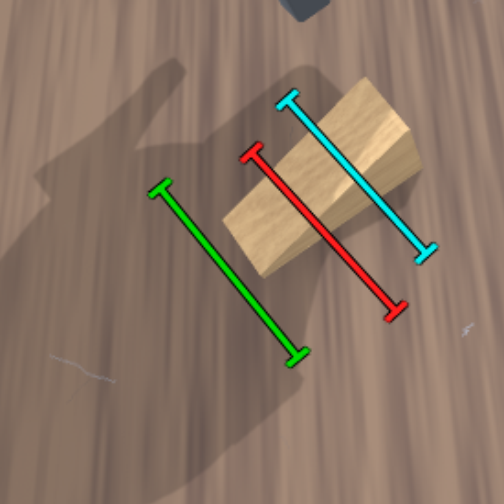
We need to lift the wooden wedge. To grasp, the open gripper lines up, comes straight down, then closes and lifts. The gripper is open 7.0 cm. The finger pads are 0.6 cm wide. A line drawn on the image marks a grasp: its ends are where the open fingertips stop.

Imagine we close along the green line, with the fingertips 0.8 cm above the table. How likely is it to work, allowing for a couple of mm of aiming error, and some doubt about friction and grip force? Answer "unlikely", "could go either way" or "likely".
unlikely
